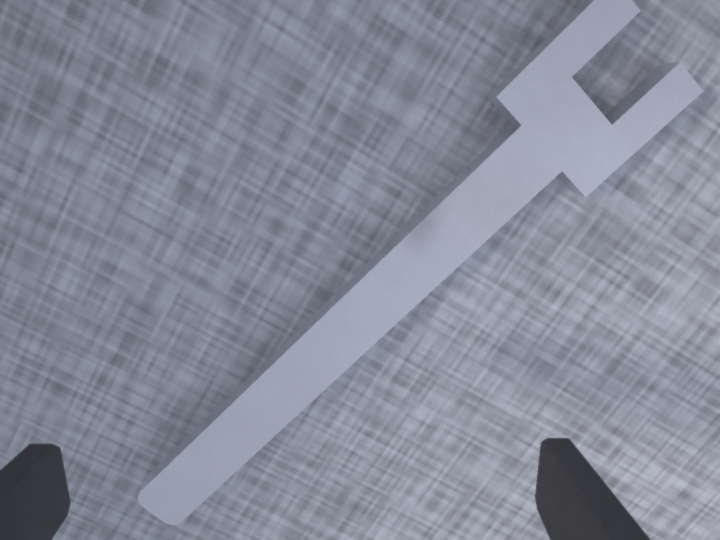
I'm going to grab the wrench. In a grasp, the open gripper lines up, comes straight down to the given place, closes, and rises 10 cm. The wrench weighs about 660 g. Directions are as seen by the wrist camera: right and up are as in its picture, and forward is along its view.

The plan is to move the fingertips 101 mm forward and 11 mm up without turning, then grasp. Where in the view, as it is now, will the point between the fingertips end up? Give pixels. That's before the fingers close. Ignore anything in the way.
[329, 344]

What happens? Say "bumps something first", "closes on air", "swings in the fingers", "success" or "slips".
closes on air

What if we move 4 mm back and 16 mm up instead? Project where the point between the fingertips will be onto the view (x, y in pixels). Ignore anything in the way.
[300, 393]
